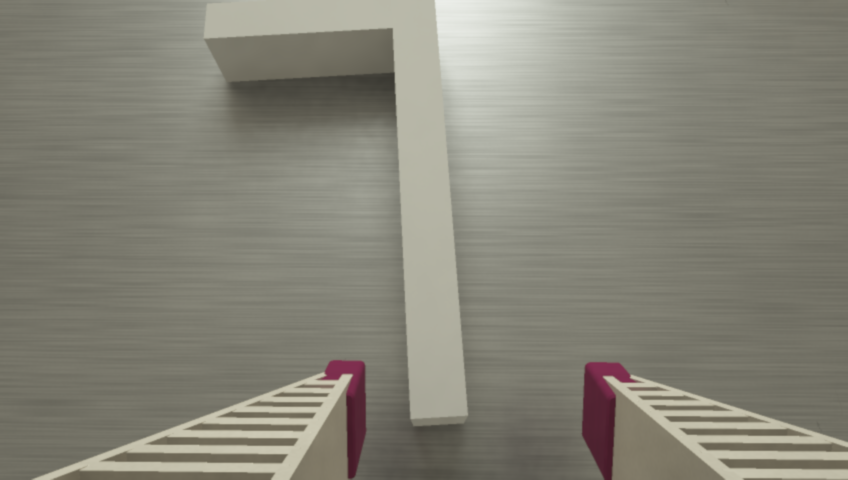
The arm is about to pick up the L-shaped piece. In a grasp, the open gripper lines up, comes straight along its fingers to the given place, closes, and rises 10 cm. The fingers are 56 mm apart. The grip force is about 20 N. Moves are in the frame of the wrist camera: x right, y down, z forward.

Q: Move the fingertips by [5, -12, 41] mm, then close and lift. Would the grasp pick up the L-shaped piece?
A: Yes

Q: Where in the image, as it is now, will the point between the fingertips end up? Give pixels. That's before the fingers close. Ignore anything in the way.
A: [478, 330]

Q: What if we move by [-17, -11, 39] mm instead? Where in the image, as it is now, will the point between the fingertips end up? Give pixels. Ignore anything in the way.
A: [412, 333]

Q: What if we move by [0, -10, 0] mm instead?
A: [473, 361]

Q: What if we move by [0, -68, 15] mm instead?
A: [469, 146]

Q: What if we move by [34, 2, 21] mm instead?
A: [583, 386]
